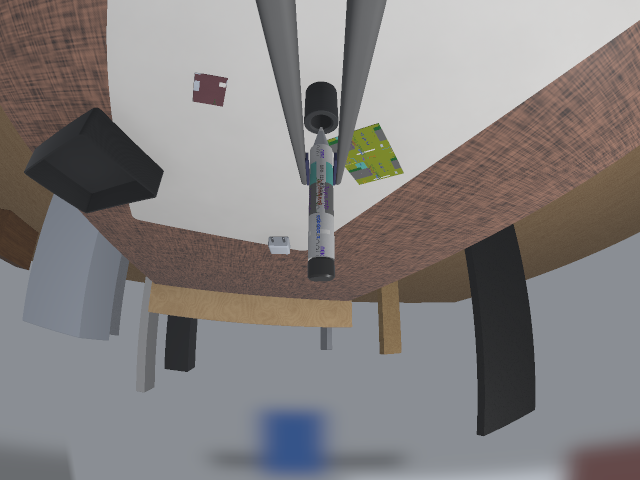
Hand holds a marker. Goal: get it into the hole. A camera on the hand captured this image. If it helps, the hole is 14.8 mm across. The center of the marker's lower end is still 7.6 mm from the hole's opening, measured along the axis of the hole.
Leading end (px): (321, 127)
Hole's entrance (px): (321, 123)
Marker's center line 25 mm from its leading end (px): (321, 156)
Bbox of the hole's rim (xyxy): [310, 115, 331, 130]
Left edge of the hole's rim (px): (310, 123)
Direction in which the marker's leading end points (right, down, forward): [0.00, -0.93, 0.37]
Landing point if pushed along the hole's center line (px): (321, 119)
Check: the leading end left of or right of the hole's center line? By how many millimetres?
Left, 0.1 mm
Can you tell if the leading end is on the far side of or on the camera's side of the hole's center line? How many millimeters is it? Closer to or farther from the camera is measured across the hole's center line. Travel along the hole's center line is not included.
Camera's side, 3.6 mm
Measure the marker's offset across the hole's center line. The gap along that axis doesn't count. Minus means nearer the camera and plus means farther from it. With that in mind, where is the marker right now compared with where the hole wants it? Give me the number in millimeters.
-3.6 mm
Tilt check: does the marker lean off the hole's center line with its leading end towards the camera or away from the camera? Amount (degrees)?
Towards, 1.2 deg
